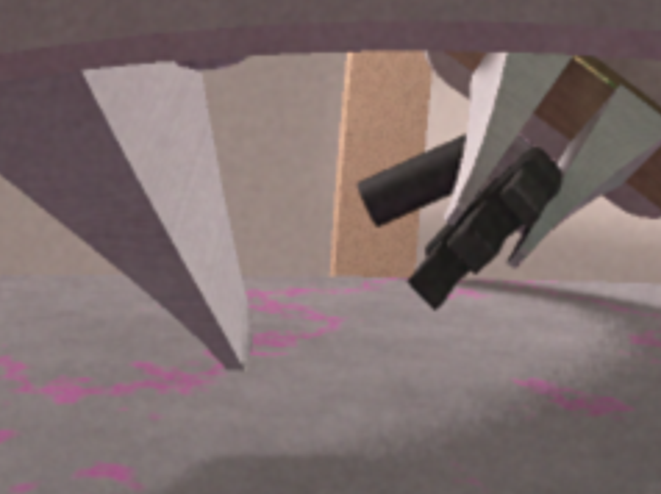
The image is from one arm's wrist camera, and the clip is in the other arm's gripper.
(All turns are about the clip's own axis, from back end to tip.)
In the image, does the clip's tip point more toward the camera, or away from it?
Toward
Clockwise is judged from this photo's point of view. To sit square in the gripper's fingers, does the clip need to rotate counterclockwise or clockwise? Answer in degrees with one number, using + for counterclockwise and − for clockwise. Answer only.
11.4
